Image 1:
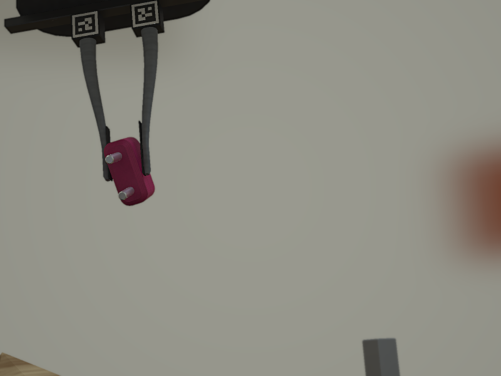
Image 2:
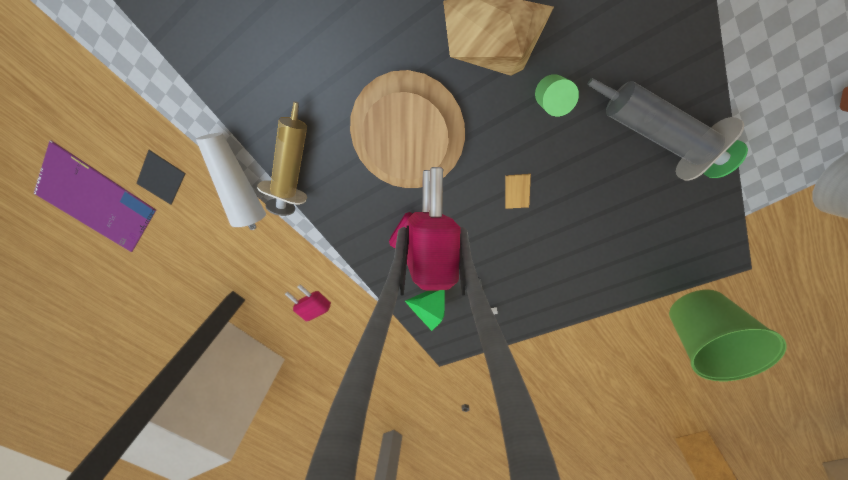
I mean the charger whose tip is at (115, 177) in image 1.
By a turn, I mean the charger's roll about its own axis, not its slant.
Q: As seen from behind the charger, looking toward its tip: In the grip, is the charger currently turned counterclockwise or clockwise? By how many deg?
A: clockwise, 9°

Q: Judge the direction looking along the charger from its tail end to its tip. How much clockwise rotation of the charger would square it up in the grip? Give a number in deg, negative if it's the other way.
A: -9

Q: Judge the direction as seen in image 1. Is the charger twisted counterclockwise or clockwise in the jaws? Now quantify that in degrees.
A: counterclockwise, 9°

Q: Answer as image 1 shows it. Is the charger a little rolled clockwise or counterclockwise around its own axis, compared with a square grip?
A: counterclockwise
